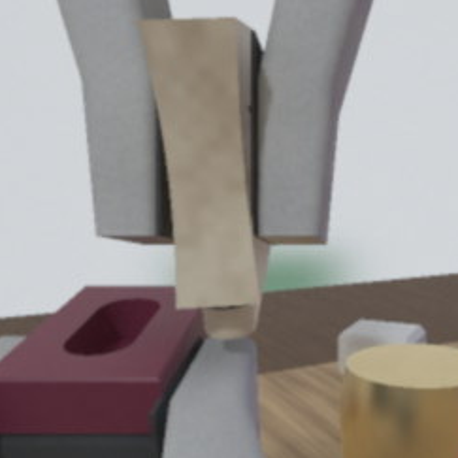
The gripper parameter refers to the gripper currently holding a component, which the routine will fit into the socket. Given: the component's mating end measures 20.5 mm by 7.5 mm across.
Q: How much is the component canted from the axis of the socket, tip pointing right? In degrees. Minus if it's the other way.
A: 2
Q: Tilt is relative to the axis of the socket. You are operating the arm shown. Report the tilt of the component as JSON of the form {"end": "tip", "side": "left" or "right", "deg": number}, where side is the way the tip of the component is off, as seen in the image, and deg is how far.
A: {"end": "tip", "side": "right", "deg": 2}
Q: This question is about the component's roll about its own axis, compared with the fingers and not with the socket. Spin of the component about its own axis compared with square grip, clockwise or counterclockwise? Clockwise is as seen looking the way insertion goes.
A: counterclockwise
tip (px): [235, 315]
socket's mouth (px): [115, 324]
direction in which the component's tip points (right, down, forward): [0.04, 0.95, 0.32]
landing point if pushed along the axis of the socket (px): [235, 320]
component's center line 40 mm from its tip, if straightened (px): [217, 41]
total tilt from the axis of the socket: 2°
